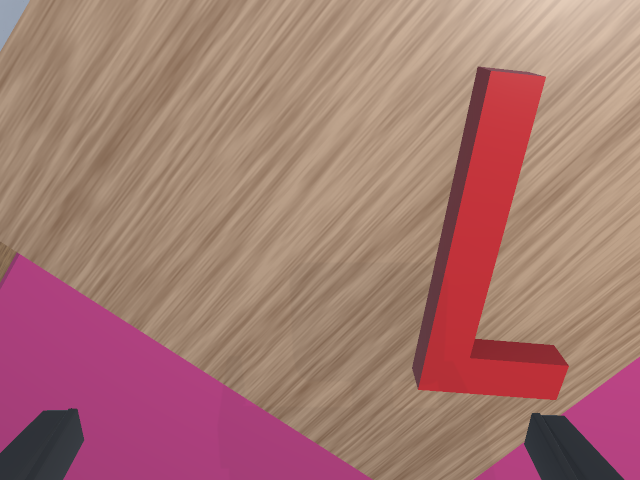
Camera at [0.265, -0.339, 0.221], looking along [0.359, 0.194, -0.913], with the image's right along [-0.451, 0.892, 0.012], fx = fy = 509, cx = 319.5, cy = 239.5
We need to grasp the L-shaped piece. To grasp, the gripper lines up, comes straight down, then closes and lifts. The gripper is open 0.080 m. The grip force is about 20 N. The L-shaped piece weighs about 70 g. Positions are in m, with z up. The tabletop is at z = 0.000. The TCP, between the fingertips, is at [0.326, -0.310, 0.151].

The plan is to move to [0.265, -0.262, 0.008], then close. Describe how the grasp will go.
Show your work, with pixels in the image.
Open fingertips: [383, 103] and [577, 107]
Their height above the table: 0.008 m
Way in: clear.
The fingers overlap it by 0.009 m from their tips.
Width at the pads: 0.021 m
Once gripped, the pads press on it head-on.
Weight: about 70 g
Center of mass: [478, 279], 0.081 m horizontally from the middle of where it's gripped
The pads can hold that.
Answer: It's held firmly, and lifts cleanly.

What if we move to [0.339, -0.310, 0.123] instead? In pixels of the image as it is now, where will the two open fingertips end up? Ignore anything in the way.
[115, 374] and [450, 377]
